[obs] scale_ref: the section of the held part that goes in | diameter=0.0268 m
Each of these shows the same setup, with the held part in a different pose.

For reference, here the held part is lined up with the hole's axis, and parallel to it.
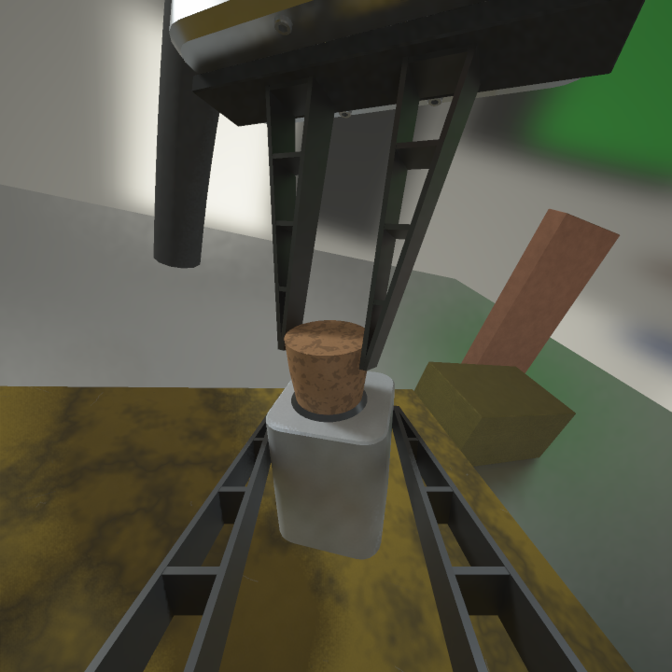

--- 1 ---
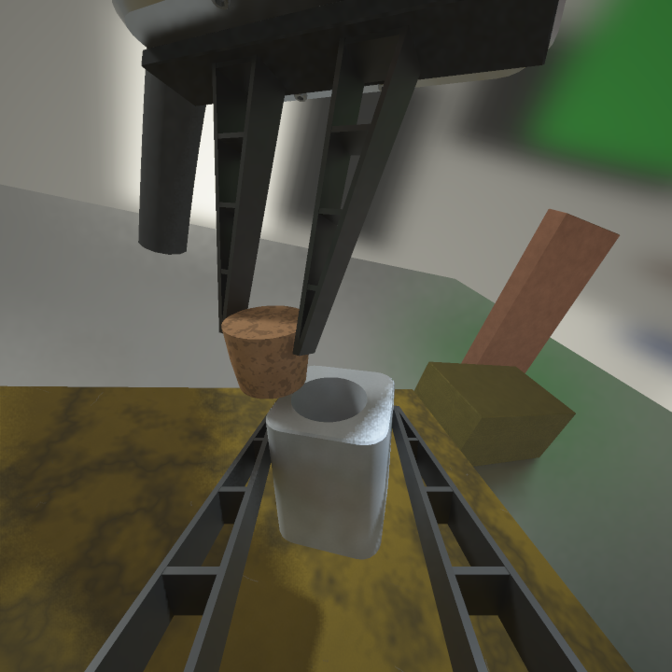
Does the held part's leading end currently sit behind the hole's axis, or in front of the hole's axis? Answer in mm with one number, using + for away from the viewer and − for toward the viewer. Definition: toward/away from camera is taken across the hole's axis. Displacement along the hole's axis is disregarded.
+5
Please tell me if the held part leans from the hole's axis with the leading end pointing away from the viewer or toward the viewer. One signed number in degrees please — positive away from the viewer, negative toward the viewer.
+1
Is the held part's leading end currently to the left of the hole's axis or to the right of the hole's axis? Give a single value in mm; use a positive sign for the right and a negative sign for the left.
-20
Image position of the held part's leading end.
[273, 379]

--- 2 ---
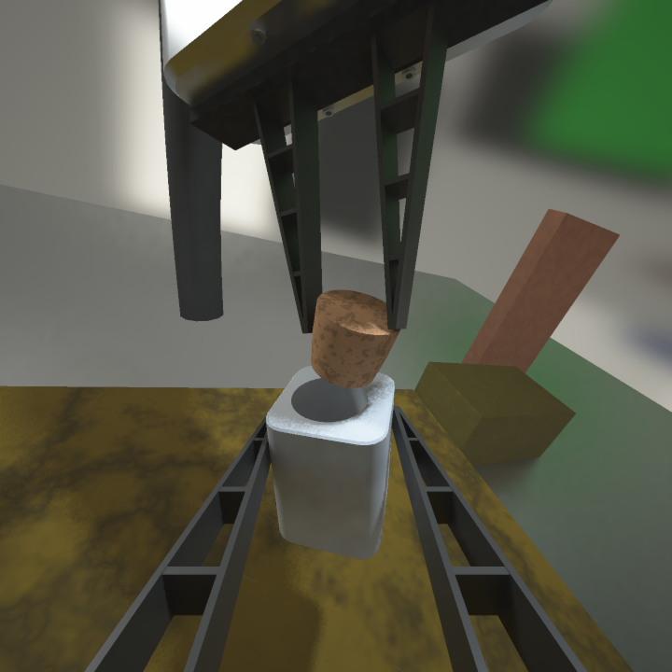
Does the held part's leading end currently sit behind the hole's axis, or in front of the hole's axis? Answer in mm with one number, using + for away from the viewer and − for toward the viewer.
+4
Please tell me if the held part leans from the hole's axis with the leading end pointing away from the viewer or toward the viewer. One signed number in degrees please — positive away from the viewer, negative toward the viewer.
+8
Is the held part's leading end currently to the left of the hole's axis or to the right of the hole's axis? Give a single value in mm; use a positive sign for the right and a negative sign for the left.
+5
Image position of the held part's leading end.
[343, 365]

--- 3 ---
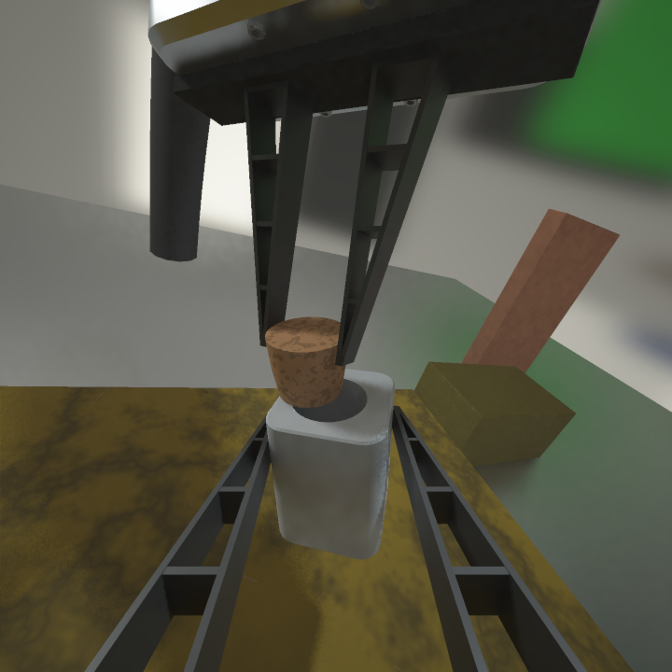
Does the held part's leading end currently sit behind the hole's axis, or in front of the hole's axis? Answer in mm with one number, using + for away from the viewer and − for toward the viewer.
+6
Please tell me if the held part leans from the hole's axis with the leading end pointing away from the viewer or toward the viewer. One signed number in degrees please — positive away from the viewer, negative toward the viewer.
+2
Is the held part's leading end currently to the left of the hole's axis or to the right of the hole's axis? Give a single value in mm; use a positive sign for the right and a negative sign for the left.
-7
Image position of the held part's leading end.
[310, 387]

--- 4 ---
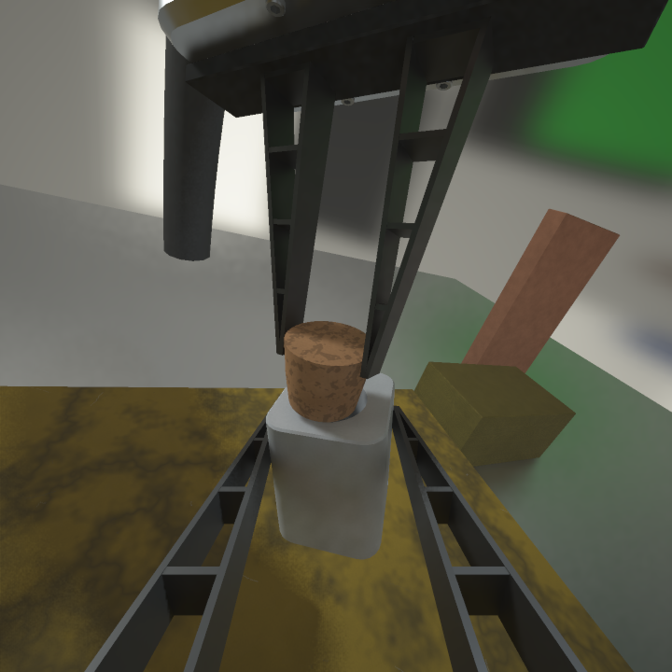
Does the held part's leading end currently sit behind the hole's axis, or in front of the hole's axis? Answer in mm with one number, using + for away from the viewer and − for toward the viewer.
-3
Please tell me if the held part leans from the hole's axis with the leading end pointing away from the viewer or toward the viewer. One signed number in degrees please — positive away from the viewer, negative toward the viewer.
+4
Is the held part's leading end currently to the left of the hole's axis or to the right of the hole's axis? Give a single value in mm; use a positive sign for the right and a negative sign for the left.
-2
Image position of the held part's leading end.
[322, 398]

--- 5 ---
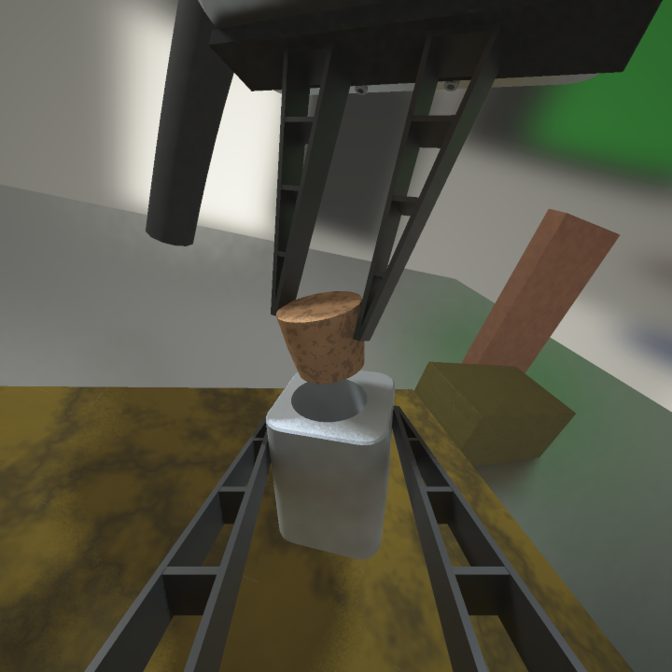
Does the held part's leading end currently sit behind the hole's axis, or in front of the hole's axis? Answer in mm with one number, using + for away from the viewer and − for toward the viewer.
+3
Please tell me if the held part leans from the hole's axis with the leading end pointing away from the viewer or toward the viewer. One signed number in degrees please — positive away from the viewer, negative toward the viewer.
0
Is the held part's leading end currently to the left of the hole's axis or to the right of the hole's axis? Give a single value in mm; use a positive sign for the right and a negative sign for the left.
+1
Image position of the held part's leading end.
[331, 365]

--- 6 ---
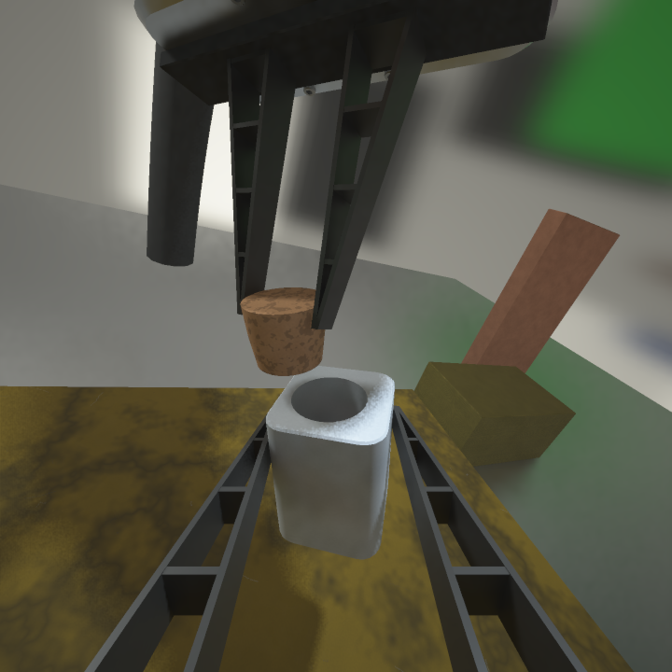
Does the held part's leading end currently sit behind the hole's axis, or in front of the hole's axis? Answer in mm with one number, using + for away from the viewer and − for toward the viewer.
+9
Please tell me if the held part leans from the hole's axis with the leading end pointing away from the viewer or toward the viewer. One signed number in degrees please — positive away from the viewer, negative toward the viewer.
+1
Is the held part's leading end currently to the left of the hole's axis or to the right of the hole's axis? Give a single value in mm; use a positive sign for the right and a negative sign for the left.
-13
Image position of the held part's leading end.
[290, 358]

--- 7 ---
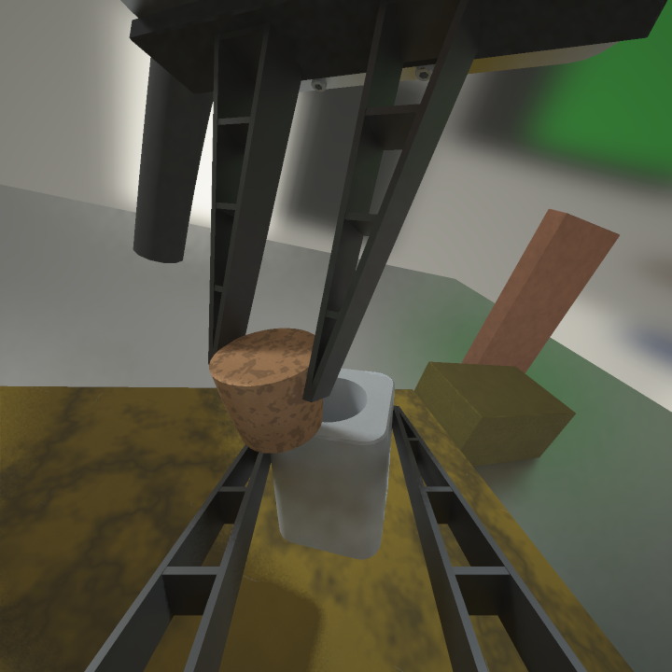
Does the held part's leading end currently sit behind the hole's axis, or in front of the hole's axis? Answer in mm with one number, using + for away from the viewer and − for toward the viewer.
-20
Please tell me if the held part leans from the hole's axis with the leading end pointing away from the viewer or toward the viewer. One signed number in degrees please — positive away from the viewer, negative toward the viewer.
+3
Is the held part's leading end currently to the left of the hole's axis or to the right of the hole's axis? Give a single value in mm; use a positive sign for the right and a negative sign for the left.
-16
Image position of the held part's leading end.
[281, 420]
